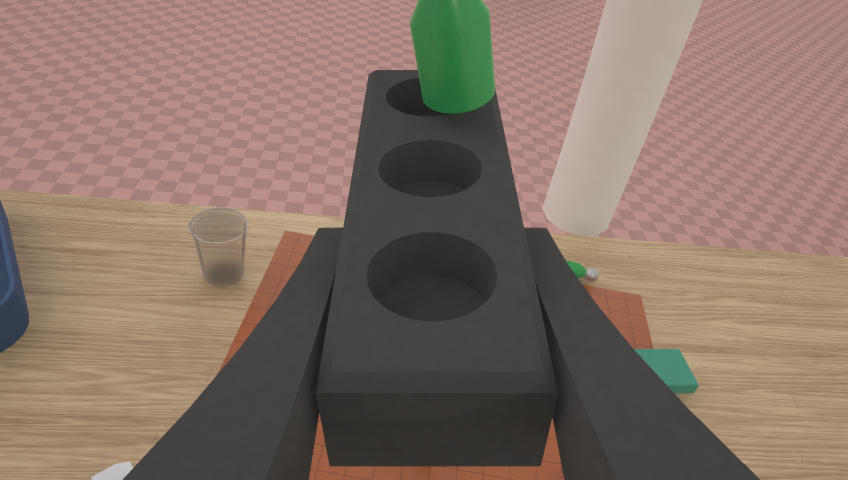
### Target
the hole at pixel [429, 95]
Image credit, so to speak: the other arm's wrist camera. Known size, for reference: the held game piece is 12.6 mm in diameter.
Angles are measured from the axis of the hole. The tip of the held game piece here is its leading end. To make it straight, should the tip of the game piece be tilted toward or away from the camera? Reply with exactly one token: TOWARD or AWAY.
TOWARD
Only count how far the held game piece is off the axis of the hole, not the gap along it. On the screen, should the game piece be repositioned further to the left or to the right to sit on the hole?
It should be repositioned further to the left.
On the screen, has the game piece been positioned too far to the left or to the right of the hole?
It has been positioned too far to the right.
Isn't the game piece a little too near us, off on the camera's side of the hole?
Yes
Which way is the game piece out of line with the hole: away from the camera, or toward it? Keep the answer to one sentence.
It is out of line toward the camera.
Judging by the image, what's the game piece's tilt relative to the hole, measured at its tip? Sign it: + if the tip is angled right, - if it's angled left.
8.3°
